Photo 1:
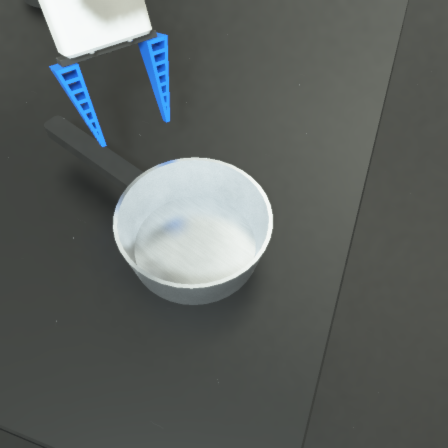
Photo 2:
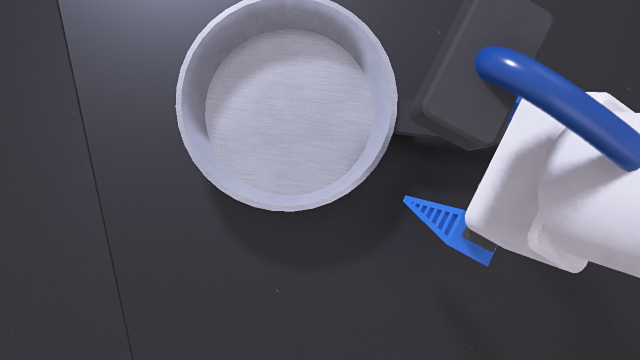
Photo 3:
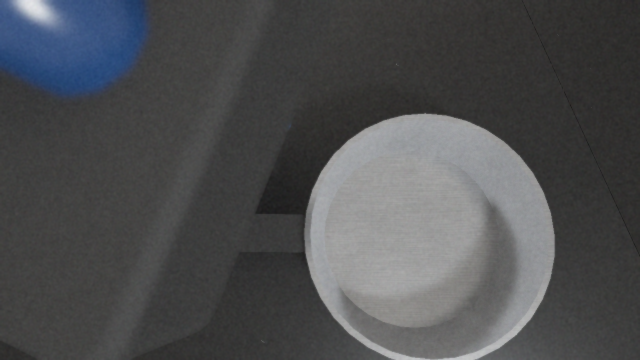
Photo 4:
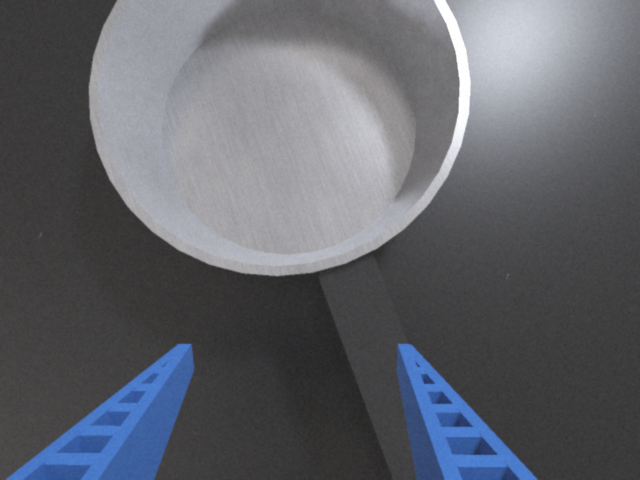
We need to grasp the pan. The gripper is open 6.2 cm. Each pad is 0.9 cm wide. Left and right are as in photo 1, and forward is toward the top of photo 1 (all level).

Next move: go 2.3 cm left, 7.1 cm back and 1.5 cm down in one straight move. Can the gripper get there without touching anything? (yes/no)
yes
